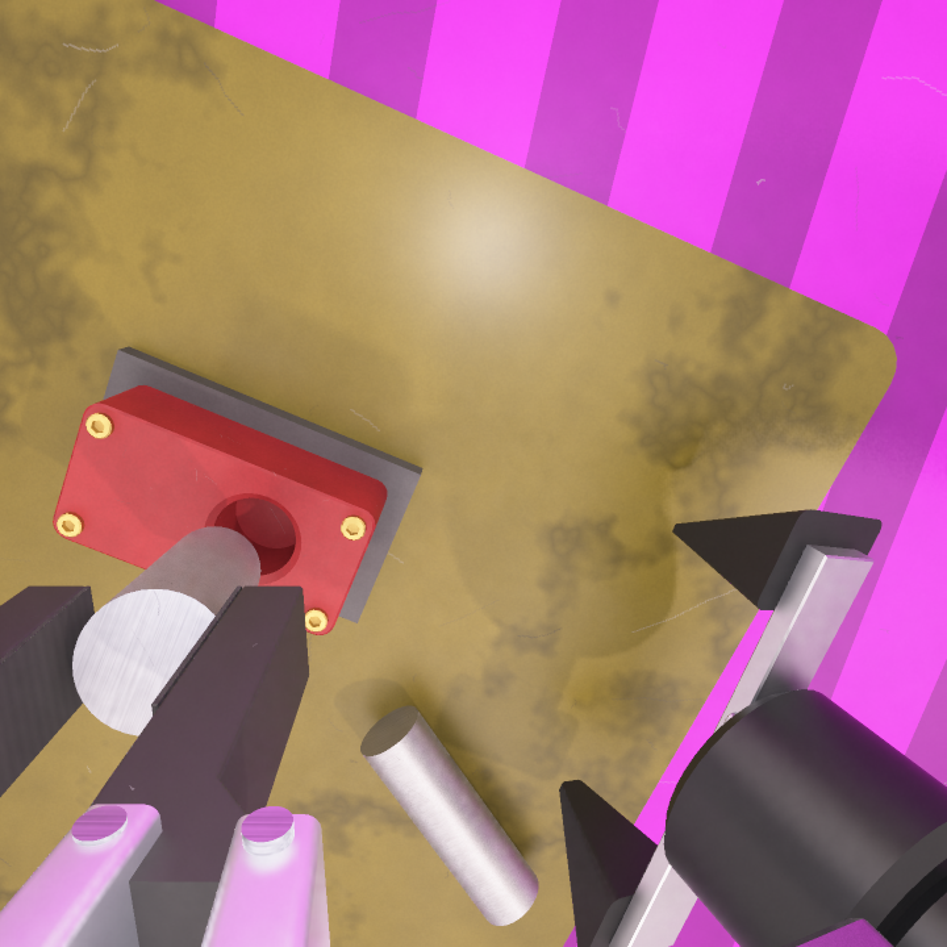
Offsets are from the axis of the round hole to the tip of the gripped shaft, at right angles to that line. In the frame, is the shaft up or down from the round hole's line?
It's down from the line in the frame.
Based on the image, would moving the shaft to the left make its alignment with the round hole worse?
Yes
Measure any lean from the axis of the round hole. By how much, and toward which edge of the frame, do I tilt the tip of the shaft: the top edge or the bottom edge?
13.0° toward the top edge
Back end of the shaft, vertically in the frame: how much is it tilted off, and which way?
13.0°, up
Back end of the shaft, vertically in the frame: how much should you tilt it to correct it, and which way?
13.0°, down
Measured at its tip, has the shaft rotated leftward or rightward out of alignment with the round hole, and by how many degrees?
Leftward, 12.9°
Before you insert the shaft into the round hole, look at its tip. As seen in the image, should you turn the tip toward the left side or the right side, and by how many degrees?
The right side, 12.9 degrees
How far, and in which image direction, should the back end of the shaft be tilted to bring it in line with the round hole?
12.9° to the left
